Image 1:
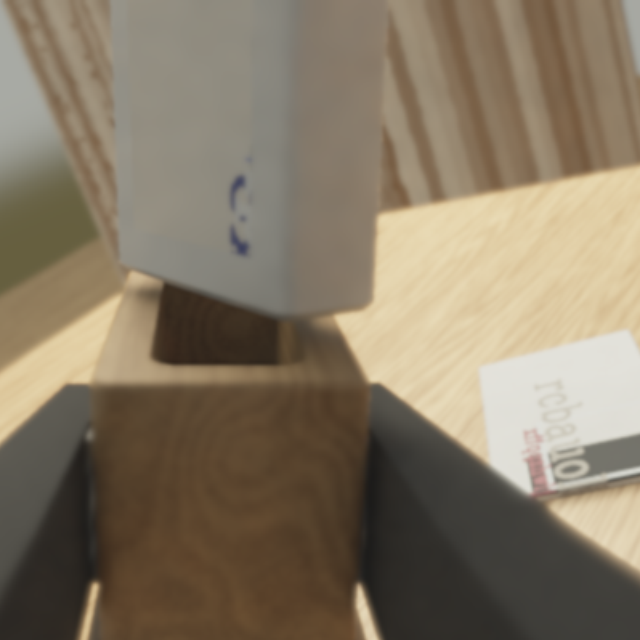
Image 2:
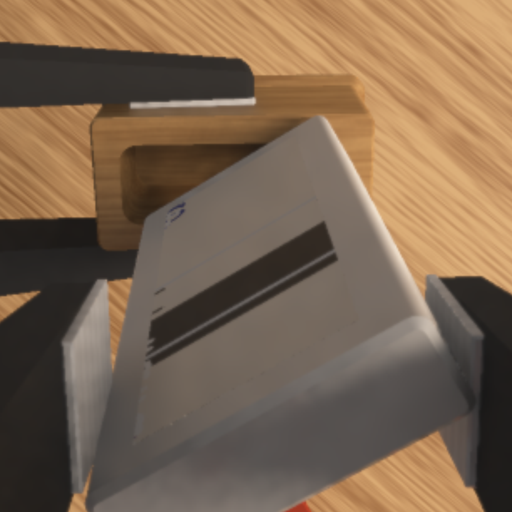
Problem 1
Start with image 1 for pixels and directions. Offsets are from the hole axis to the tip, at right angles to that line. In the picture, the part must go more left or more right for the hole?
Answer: More left
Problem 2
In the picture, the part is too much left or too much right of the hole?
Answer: Too much right
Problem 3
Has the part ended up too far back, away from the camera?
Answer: Yes
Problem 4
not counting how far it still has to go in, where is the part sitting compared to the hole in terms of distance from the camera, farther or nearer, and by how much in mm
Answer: farther, 2.2 mm
